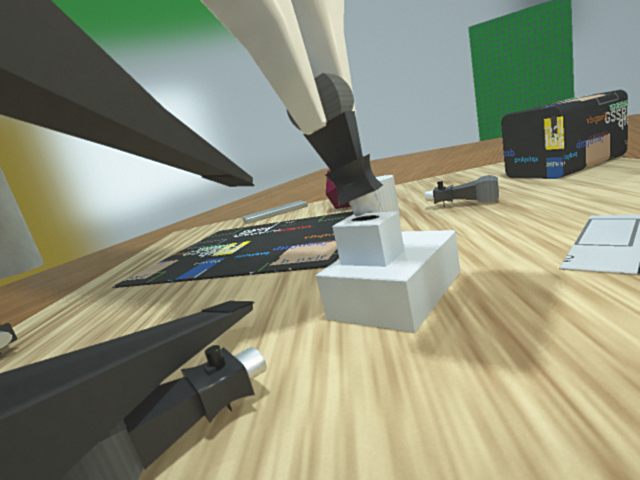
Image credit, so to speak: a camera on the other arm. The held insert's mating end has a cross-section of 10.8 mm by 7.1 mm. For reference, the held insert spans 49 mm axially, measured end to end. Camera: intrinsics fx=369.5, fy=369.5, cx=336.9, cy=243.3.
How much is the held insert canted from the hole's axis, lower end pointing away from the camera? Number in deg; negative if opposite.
-4
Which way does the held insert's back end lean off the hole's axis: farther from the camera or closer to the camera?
Farther
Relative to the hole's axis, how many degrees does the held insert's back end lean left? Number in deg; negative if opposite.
13
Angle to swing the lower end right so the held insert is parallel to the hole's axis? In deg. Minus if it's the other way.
-13
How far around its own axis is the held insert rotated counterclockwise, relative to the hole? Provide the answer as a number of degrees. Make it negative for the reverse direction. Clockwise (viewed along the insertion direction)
13
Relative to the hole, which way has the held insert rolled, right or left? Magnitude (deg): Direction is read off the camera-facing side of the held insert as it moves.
Right, 13 deg
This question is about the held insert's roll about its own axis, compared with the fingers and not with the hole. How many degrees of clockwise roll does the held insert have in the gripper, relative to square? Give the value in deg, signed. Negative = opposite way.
-12
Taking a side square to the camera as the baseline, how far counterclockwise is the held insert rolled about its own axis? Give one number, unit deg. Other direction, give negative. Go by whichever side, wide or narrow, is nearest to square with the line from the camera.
-22
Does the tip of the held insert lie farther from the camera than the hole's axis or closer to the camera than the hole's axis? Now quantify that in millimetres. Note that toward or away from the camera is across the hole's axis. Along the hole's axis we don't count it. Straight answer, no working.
Farther, 3.0 mm
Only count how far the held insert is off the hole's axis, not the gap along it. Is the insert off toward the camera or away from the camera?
away from the camera
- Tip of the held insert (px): (368, 211)
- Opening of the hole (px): (365, 218)
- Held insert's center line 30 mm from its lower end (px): (334, 134)
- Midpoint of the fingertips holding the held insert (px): (331, 127)
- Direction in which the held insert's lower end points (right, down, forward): [0.42, 0.89, 0.18]
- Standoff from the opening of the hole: 1.7 mm
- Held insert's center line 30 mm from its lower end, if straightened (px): (352, 128)
